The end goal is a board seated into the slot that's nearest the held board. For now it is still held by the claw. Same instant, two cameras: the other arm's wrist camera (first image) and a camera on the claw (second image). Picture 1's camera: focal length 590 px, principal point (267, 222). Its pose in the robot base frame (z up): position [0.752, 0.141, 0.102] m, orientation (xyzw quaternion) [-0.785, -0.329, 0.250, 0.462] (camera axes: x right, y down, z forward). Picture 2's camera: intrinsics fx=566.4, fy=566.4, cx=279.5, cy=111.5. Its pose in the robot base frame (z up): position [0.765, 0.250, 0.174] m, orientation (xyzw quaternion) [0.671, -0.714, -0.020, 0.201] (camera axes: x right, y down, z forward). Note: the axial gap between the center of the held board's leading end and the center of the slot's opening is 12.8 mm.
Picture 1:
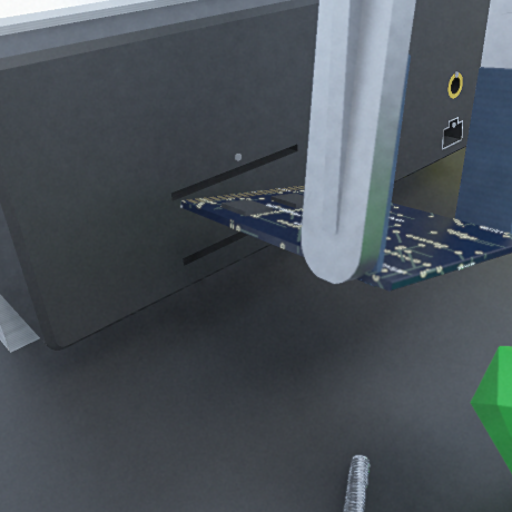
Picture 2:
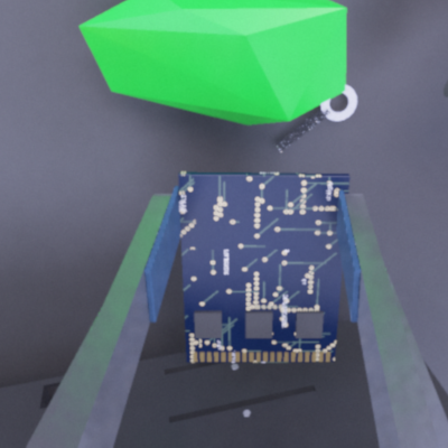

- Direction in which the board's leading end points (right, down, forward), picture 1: [-0.63, -0.23, 0.74]
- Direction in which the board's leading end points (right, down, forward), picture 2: [-0.03, 0.93, 0.37]
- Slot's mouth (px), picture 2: (244, 403)
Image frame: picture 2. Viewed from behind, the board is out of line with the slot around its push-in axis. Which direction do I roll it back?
Counterclockwise
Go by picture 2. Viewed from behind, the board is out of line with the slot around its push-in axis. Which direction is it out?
Clockwise
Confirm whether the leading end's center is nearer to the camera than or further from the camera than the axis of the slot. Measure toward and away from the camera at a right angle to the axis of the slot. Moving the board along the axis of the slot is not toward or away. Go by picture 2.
Further
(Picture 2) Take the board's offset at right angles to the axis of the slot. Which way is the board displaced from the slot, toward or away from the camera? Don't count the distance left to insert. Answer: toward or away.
away
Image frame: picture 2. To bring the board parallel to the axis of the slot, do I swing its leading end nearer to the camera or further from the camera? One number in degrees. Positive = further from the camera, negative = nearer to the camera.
-4
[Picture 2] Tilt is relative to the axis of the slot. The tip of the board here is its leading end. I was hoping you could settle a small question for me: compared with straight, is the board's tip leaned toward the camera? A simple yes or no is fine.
No
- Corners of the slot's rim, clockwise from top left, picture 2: (168, 416), (313, 384), (315, 390), (169, 423)
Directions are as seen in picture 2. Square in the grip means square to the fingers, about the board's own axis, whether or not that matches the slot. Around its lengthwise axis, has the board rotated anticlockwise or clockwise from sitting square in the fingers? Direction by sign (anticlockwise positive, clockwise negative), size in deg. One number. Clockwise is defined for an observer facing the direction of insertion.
2
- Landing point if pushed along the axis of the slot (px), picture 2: (261, 395)
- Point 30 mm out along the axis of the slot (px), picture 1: (319, 199)
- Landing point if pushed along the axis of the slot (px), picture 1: (223, 182)
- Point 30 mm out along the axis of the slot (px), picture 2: (240, 317)
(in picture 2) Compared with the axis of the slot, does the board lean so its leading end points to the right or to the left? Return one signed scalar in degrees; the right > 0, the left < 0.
-2
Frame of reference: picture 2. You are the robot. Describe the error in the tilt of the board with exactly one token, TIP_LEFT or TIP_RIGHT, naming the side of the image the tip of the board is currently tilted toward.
TIP_LEFT
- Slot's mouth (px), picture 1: (239, 170)
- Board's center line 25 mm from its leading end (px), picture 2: (262, 290)
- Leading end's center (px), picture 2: (260, 360)
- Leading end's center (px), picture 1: (254, 194)
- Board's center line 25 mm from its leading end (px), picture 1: (324, 216)
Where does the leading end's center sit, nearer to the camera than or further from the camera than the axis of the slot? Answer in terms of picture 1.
Nearer
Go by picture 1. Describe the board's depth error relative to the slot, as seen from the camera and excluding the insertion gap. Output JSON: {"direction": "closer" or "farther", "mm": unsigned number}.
{"direction": "closer", "mm": 3.9}
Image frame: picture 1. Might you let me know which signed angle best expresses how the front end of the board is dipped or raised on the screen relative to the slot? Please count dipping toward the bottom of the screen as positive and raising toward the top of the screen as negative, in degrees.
+3°
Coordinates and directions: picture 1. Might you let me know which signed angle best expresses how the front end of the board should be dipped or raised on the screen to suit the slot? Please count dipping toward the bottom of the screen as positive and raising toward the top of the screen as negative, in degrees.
-3°
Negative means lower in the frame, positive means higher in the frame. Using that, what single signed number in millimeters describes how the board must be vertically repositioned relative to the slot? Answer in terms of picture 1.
+4.4 mm
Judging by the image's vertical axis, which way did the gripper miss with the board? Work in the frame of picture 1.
Down
